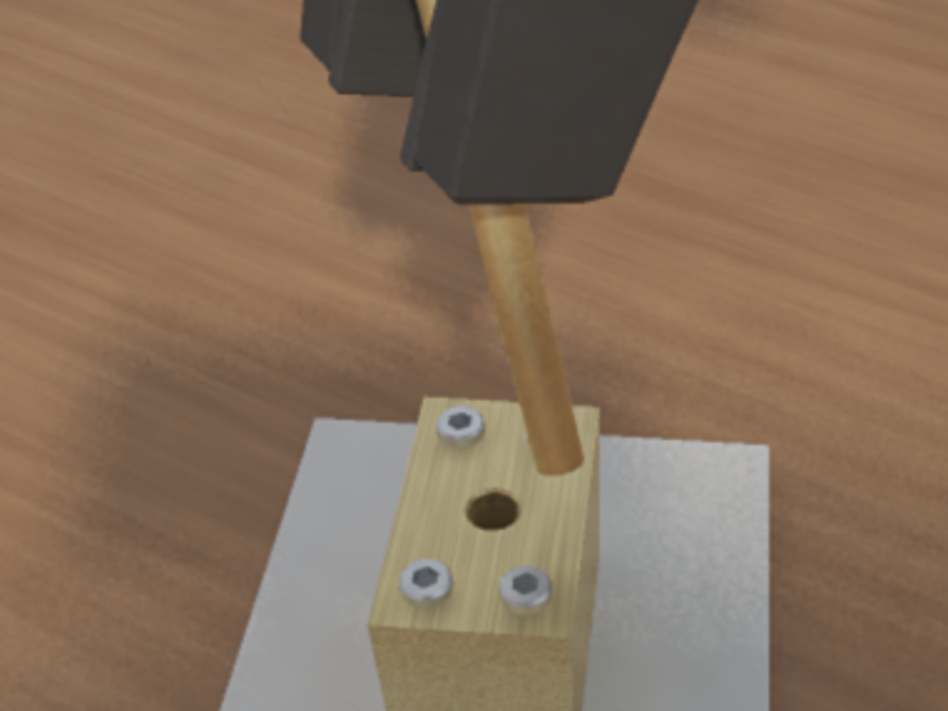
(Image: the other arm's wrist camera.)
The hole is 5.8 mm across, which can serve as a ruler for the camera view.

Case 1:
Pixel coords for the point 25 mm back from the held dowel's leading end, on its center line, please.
[507, 245]

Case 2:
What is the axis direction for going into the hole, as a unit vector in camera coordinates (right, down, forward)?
[-0.02, 0.68, 0.73]

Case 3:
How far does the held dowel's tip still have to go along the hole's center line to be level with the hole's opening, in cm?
1.0 cm

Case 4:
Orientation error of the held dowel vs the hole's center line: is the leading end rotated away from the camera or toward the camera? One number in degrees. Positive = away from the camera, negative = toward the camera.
-18

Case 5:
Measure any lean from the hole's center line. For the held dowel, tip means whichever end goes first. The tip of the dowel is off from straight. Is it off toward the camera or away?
toward

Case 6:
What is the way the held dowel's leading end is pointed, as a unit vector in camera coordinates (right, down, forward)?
[0.18, 0.85, 0.50]

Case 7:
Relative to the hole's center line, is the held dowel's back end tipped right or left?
Left

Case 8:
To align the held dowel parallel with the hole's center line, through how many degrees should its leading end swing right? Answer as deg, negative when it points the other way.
-10

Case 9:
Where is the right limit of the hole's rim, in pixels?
[519, 507]

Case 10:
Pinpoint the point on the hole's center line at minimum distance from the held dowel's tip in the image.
[487, 447]

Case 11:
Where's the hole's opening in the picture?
[493, 509]

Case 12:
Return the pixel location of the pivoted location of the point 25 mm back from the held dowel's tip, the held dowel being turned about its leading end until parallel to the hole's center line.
[553, 280]

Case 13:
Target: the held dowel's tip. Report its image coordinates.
[560, 463]

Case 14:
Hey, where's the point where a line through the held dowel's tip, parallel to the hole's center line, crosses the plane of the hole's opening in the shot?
[562, 525]

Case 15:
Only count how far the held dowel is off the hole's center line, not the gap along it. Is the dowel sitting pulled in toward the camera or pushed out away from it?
Pulled in toward the camera, 3 mm.

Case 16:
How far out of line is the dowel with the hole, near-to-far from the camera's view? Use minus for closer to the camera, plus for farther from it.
-3 mm
